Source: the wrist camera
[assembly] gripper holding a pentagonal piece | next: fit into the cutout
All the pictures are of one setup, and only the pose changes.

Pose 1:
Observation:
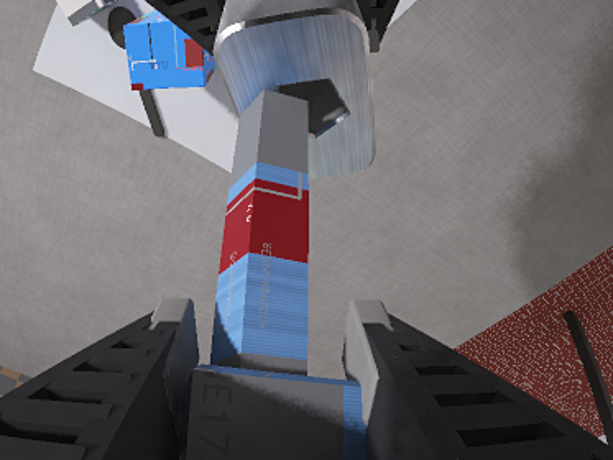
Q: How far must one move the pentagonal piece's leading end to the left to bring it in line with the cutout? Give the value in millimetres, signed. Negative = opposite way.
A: -6.9
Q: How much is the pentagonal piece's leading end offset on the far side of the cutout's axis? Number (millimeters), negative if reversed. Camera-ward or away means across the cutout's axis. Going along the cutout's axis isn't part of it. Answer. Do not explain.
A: 1.2
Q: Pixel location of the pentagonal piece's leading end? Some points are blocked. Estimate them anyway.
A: (276, 114)

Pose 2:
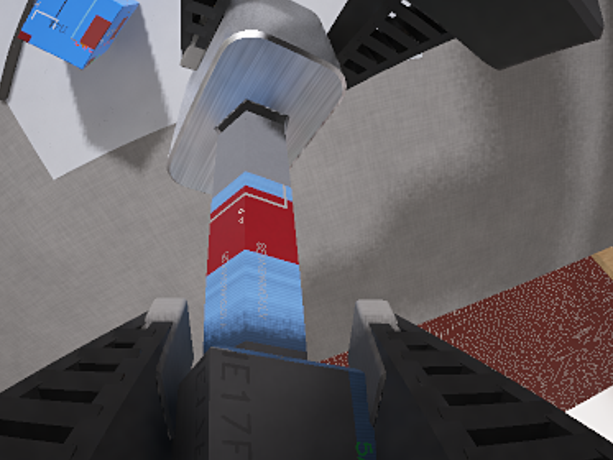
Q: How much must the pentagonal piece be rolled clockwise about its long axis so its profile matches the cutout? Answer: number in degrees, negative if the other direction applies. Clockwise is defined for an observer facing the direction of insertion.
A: 0
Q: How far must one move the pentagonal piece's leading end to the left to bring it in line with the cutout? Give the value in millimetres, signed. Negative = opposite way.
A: -0.2
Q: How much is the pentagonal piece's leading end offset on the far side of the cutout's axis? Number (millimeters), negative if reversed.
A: -0.1
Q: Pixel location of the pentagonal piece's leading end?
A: (252, 137)

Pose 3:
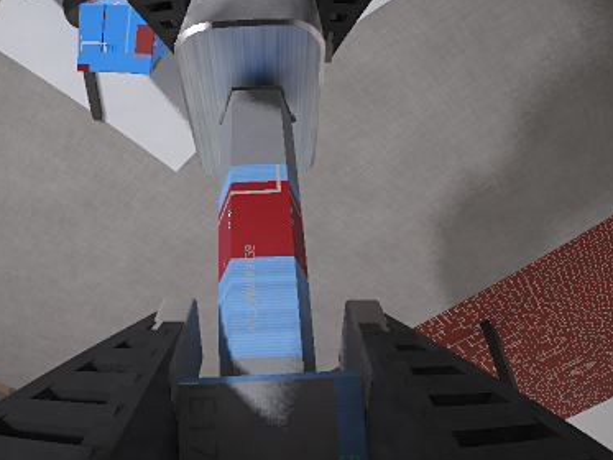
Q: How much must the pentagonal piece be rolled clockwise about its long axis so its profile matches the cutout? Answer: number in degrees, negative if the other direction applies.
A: -1
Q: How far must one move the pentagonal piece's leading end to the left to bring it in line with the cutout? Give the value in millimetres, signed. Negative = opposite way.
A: -0.2
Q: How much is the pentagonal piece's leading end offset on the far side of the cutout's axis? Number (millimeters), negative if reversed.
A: -2.4
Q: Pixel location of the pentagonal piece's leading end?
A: (256, 110)

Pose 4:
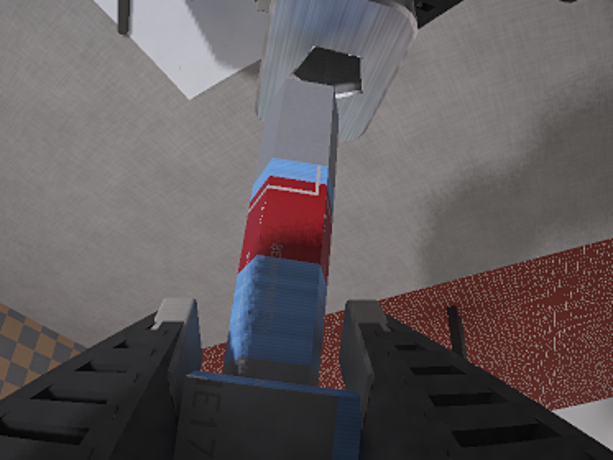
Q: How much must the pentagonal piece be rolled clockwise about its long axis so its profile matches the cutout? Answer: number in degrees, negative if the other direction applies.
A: 3
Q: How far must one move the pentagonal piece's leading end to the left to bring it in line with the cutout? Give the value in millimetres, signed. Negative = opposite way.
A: -4.5
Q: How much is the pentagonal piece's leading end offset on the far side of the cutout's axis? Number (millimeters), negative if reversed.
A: -0.8
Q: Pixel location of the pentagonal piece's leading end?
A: (305, 102)

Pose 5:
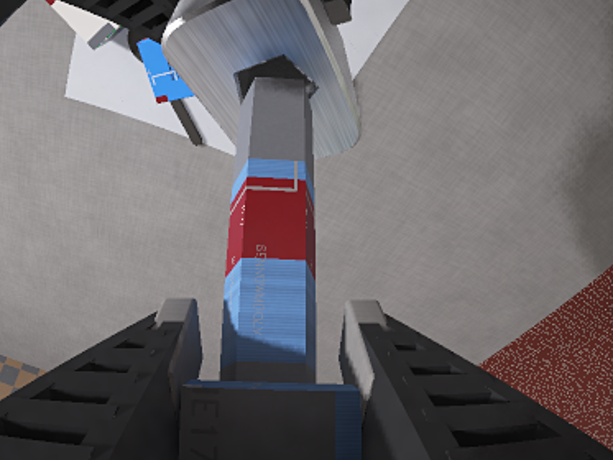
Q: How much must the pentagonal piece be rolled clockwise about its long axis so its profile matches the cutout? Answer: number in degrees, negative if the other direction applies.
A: -28
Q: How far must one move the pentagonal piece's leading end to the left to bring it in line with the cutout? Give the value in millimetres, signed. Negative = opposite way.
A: 0.7
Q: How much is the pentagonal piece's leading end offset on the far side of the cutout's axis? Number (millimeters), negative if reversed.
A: 1.5
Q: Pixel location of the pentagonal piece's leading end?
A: (277, 98)

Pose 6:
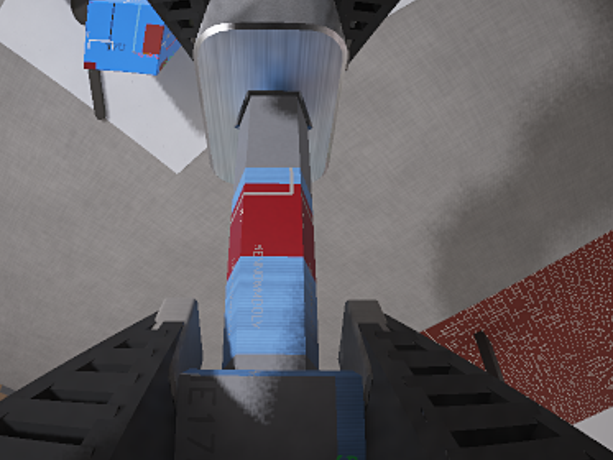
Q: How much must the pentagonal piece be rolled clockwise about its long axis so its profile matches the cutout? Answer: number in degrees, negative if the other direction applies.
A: 0
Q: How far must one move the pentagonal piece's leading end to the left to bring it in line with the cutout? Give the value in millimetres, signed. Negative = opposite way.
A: 0.0
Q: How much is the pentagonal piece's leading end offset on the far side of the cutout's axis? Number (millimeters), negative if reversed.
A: -0.3
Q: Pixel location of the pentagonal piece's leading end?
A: (273, 116)

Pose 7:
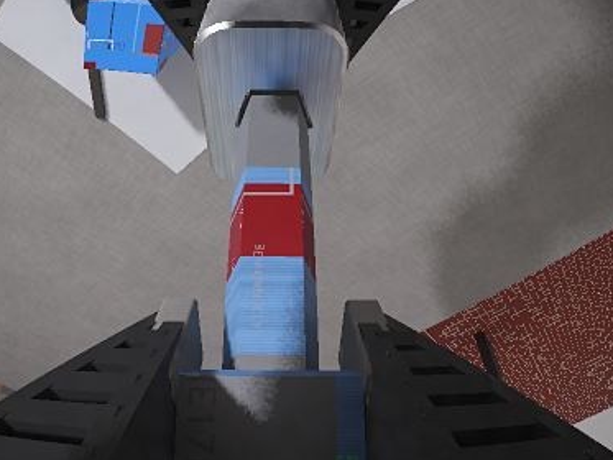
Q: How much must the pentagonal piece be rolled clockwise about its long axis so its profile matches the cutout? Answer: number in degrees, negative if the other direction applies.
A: 0
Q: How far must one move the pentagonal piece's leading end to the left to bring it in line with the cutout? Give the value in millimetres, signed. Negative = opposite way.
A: 0.0
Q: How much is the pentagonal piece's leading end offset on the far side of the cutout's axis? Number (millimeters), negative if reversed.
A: 0.0
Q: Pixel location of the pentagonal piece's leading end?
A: (273, 116)

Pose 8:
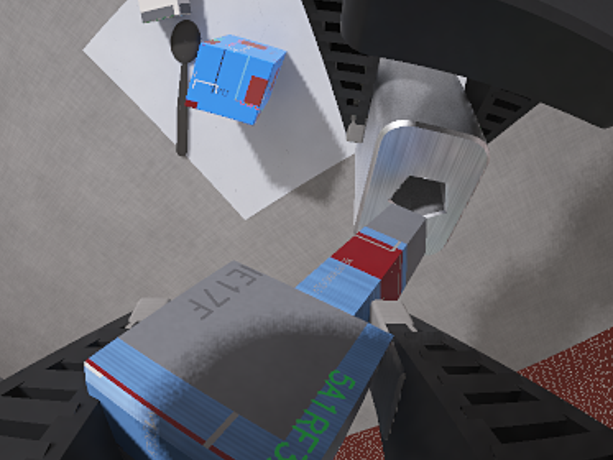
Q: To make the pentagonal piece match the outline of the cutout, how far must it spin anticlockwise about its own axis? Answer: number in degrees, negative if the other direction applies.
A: 0
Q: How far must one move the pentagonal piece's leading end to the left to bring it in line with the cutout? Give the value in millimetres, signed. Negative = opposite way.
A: -5.9
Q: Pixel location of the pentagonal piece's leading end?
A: (402, 231)
